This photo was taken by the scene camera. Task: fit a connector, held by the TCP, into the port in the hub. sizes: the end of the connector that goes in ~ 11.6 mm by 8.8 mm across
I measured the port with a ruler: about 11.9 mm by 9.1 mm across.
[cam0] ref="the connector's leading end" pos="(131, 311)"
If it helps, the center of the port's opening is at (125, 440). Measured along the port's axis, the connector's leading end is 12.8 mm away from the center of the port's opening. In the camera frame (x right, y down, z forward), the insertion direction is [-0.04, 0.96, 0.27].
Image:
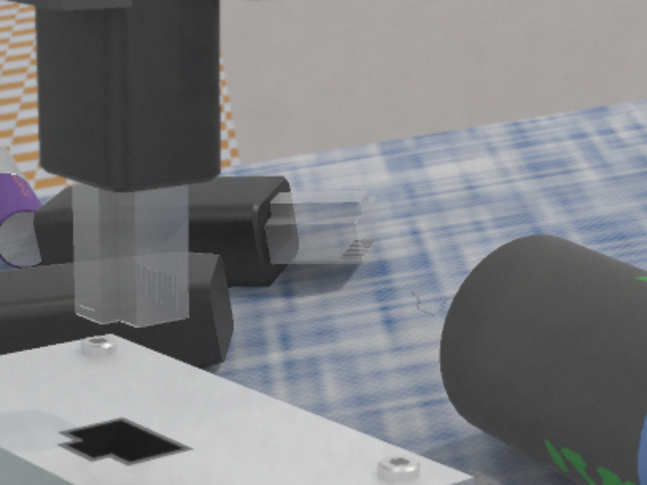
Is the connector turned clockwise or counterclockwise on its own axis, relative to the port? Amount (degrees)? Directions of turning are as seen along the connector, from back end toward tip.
0°
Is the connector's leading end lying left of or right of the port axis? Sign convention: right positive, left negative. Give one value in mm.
0.9
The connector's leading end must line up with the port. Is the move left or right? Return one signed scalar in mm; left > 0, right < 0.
0.9
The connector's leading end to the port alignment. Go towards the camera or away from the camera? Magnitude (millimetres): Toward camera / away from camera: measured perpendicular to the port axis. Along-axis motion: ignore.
Towards, 5.3 mm
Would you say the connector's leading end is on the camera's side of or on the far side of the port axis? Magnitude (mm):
Far side, 5.3 mm
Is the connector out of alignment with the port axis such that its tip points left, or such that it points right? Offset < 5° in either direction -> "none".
none
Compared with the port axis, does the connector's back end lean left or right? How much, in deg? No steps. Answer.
0°
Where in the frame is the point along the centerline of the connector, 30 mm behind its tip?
(127, 31)
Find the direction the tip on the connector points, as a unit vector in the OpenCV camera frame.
[-0.03, 0.96, 0.27]
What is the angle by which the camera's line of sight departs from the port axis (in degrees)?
71°
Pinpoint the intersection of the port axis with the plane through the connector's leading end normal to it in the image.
(123, 325)
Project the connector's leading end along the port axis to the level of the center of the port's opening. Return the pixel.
(133, 424)
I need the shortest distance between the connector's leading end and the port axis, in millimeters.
5.4 mm
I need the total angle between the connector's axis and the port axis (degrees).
0°
